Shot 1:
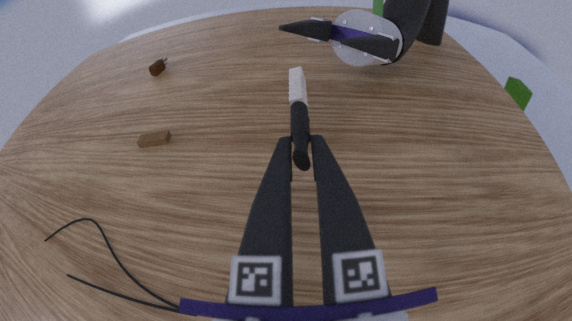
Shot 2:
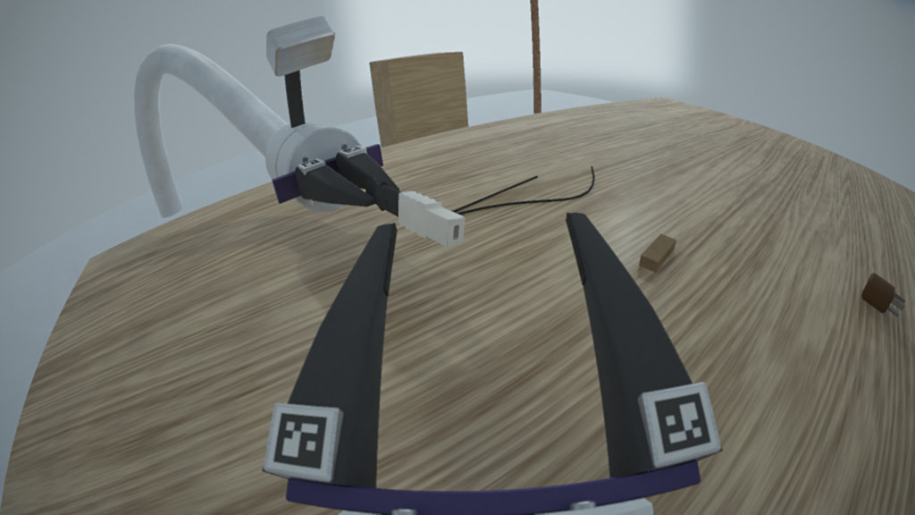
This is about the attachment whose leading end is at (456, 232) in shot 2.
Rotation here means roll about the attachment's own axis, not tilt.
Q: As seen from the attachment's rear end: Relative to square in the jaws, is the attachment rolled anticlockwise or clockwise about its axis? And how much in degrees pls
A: Anticlockwise, 11.9°
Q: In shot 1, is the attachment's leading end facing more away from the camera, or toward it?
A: Away
